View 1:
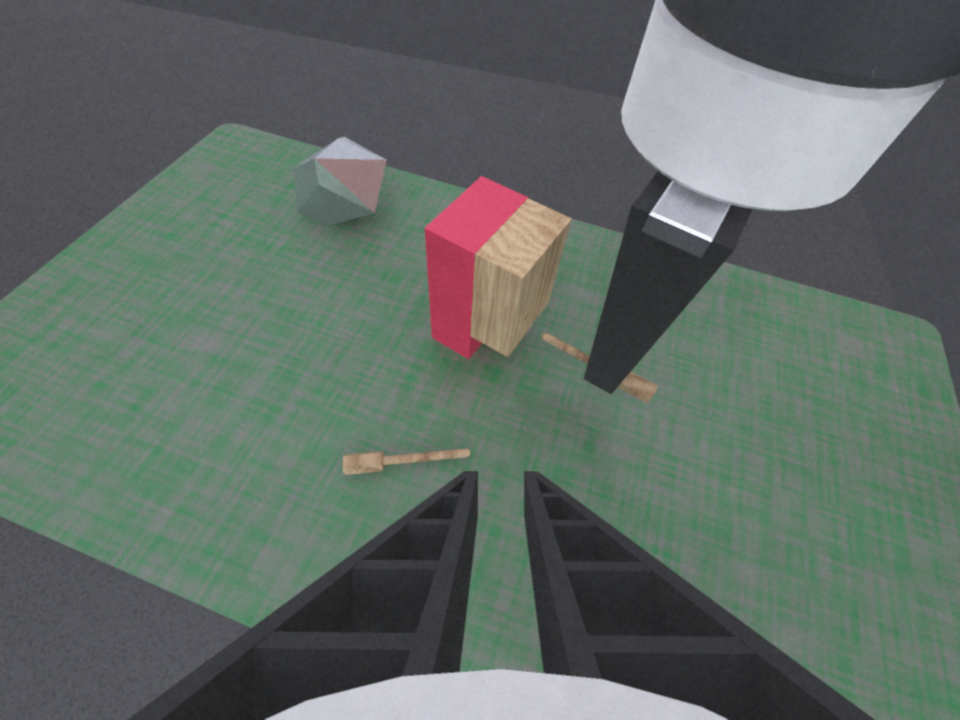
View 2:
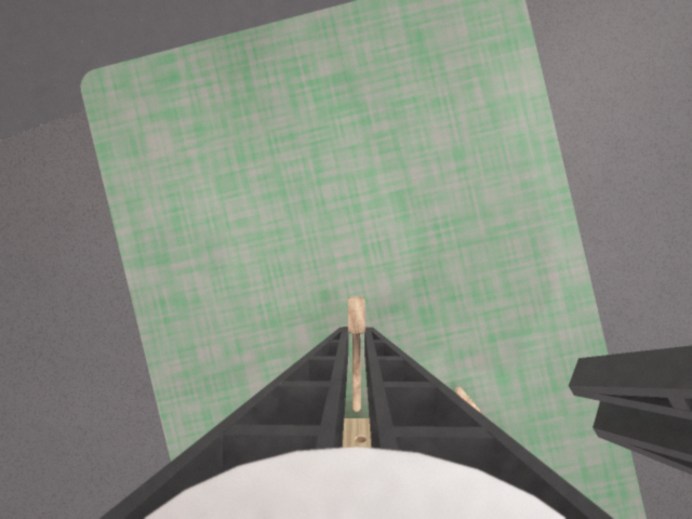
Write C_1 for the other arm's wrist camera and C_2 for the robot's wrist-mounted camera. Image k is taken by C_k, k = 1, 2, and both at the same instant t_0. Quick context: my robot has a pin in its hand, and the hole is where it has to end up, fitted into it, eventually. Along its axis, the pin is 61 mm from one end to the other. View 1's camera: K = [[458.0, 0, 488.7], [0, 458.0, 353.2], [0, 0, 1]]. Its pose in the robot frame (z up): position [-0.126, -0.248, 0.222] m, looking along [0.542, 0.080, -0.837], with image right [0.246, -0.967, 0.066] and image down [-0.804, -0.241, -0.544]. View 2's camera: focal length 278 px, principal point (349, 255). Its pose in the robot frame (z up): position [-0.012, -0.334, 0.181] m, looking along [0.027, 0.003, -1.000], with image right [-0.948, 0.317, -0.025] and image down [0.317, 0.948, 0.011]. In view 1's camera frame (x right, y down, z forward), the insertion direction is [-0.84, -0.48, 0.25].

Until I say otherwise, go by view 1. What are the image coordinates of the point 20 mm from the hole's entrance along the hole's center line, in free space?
(560, 338)
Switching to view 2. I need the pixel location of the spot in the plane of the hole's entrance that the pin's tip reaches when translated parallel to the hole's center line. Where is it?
(356, 429)
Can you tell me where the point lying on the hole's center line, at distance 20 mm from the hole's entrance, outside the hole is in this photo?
(360, 399)
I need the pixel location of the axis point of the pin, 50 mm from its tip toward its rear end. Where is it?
(356, 317)
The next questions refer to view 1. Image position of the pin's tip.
(542, 335)
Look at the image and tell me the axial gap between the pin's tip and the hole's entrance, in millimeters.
10 mm
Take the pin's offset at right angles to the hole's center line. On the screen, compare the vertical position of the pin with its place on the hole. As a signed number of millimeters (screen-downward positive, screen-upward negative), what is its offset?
+3 mm
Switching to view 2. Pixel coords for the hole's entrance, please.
(360, 438)
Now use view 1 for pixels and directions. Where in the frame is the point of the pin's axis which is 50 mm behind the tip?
(632, 383)
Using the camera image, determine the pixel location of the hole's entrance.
(525, 319)
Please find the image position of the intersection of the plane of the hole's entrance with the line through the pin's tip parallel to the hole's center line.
(525, 325)
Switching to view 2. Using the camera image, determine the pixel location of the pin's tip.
(356, 410)
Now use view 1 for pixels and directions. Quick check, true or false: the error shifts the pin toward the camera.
False
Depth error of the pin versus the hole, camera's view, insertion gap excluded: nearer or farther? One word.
farther
